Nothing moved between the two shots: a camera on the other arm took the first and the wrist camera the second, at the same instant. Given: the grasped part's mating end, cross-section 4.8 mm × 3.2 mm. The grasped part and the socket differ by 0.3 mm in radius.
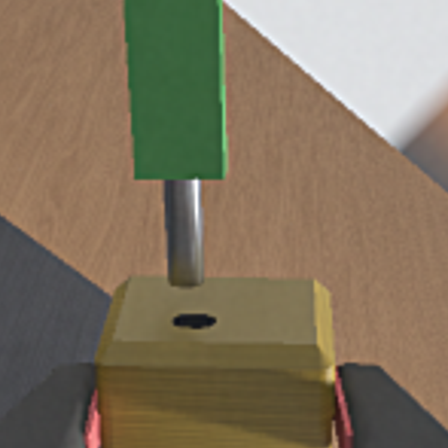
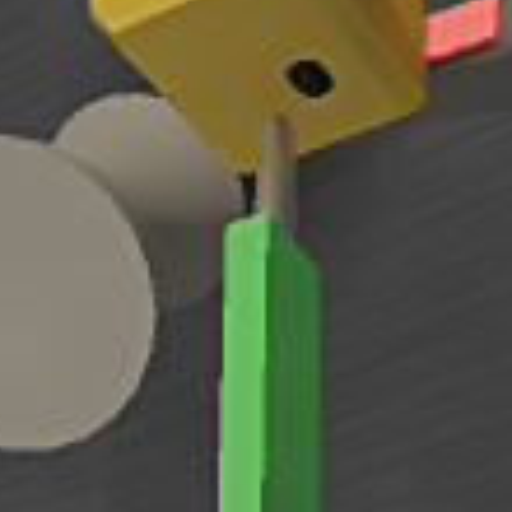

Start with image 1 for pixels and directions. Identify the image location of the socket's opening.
(193, 321)
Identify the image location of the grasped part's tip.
(186, 282)
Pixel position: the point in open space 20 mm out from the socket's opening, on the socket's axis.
(191, 173)
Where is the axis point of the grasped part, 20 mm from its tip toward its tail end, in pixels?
(179, 133)
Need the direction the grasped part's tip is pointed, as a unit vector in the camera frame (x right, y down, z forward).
[0.04, 0.90, 0.44]
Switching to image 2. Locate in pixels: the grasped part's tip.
(276, 126)
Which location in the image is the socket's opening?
(310, 79)
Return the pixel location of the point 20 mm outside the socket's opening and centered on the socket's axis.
(310, 239)
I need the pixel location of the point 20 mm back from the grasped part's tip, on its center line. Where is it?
(273, 292)
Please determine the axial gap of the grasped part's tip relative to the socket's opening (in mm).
3.3
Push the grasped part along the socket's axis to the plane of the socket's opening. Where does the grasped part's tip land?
(276, 102)
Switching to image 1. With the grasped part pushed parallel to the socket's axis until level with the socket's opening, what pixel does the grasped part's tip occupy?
(186, 304)
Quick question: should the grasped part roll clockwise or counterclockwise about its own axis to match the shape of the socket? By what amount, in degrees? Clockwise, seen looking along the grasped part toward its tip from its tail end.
2° counterclockwise
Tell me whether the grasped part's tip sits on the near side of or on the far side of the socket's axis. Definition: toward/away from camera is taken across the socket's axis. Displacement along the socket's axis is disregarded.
far side
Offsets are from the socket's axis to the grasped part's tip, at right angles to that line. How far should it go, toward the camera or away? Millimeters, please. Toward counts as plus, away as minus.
+4.7 mm
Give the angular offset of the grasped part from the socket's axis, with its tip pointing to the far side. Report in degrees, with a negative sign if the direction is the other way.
-1
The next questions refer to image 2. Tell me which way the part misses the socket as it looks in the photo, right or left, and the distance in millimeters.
Left, 3.4 millimeters
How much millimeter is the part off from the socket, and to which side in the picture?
3.4 mm to the left
